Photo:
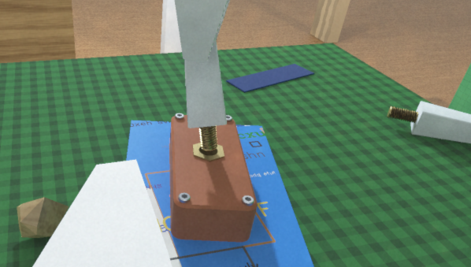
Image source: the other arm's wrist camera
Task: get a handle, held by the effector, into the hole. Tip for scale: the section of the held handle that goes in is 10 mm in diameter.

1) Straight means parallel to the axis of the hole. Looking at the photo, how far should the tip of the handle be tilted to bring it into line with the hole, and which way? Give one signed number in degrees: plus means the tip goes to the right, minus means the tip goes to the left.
-11°
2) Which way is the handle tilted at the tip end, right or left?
Right
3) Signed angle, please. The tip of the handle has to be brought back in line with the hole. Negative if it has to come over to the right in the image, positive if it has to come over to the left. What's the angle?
11°
